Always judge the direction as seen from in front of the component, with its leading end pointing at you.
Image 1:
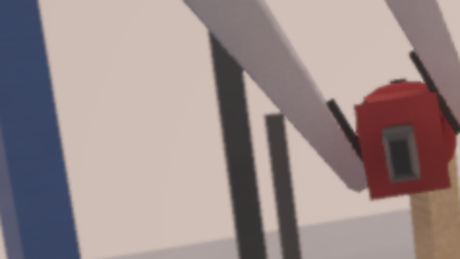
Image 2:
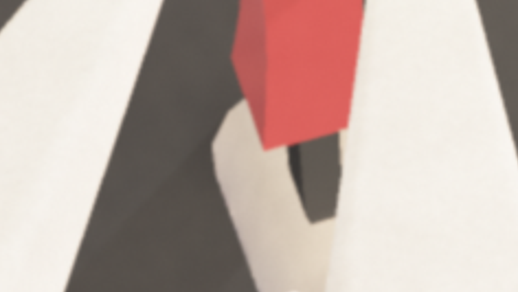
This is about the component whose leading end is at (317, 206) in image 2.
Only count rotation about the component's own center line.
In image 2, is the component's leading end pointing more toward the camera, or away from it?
Away
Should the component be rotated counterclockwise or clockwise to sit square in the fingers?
Counterclockwise
